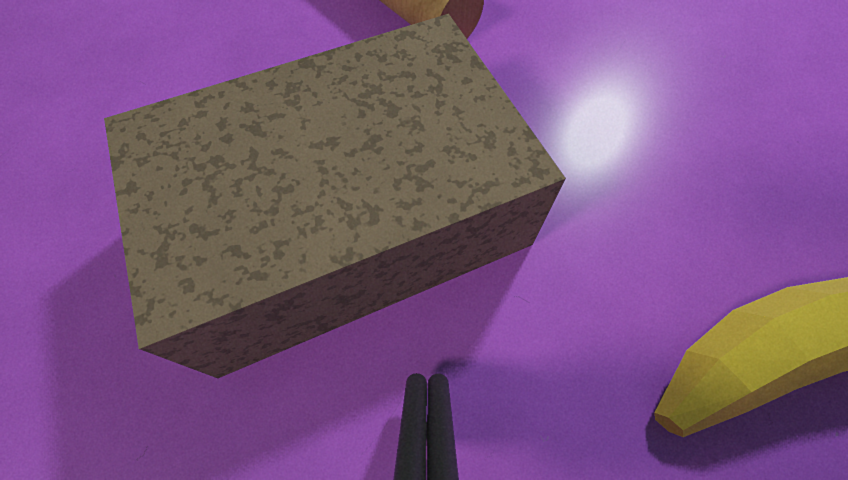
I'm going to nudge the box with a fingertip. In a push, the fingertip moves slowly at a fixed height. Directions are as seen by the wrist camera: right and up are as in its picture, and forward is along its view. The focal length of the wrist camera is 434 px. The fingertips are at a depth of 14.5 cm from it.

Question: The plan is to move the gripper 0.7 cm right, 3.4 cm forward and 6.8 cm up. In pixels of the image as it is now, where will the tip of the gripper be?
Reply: (444, 209)

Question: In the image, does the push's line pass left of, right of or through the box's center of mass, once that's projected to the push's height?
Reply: Right of it

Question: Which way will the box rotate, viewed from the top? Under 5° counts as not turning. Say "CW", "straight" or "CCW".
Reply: CCW

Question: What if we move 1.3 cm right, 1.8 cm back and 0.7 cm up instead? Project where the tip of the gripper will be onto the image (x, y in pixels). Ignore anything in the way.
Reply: (470, 406)

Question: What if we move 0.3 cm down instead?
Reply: (427, 413)

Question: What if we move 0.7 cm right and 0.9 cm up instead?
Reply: (448, 378)
